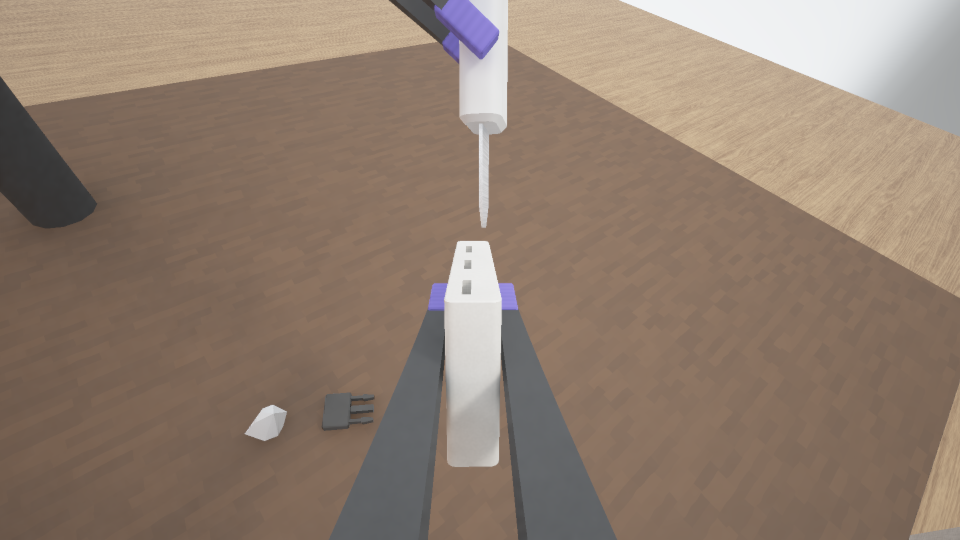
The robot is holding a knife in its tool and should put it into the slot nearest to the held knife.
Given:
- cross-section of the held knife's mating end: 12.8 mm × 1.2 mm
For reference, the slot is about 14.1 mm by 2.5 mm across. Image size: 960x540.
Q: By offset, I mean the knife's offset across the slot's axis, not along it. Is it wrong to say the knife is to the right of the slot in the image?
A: No

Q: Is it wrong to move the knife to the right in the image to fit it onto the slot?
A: Yes

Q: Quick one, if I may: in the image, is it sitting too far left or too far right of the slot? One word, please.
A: right

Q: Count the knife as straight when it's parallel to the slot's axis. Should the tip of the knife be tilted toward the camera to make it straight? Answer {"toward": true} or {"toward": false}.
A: {"toward": false}

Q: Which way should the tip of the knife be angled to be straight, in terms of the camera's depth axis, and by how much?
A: Away from the camera, 7°

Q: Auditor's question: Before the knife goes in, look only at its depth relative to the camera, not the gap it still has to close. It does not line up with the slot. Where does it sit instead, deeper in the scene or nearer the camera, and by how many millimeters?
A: Deeper in the scene, 4.9 mm

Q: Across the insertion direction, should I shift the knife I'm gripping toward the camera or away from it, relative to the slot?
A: I should shift it toward the camera.

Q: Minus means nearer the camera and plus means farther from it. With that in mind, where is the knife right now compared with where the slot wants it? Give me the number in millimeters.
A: +4.9 mm
